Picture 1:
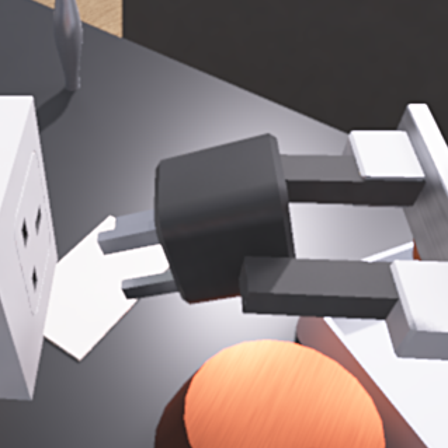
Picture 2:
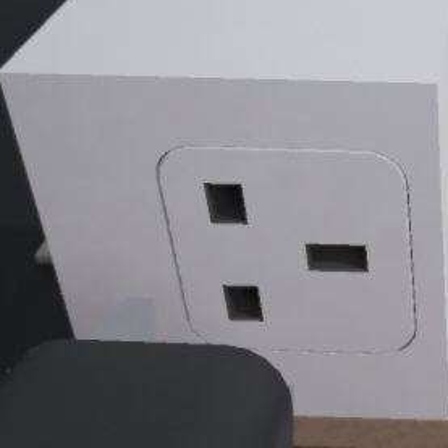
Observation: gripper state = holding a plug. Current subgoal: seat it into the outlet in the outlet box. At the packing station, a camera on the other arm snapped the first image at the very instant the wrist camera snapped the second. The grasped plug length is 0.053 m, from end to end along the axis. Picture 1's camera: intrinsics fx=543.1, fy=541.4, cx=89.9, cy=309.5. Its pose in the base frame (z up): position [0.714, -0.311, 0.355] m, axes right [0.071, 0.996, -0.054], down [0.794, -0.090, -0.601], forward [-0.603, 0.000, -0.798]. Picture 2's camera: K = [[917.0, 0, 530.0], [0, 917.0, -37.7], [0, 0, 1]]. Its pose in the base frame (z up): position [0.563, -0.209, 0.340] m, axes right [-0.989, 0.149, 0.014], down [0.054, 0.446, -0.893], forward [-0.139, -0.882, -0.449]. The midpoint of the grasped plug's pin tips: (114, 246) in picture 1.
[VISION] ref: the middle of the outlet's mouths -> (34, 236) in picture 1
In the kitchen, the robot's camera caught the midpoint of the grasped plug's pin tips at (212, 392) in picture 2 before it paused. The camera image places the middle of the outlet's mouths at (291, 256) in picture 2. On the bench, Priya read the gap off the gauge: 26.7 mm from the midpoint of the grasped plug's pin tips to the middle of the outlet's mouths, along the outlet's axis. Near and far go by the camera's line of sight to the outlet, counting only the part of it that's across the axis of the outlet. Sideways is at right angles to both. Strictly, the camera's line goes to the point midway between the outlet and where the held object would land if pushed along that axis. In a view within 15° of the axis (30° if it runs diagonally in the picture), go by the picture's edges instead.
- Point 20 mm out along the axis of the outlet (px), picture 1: (94, 238)
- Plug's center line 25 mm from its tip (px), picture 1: (191, 231)
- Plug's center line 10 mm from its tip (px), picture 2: (185, 440)
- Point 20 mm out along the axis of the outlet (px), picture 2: (257, 357)
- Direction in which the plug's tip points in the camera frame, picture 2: [0.01, -0.15, 0.99]
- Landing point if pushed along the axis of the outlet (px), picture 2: (266, 252)
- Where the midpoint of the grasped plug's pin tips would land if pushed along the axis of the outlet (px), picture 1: (32, 243)
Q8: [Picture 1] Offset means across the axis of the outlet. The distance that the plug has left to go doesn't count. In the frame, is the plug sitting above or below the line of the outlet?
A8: Below
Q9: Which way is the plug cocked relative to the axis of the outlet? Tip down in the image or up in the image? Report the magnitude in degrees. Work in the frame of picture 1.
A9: 13° down
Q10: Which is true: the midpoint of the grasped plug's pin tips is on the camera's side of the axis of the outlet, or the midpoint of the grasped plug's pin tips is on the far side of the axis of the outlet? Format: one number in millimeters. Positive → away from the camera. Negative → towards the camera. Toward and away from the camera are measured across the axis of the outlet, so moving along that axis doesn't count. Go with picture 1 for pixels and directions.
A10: -3.5
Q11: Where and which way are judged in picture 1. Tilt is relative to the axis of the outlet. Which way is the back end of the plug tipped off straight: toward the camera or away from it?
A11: The back end is tipped toward the camera.
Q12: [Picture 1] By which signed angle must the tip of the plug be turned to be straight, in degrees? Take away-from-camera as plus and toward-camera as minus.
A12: -13°
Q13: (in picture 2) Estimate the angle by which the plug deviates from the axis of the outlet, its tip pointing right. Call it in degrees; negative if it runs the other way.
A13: 6
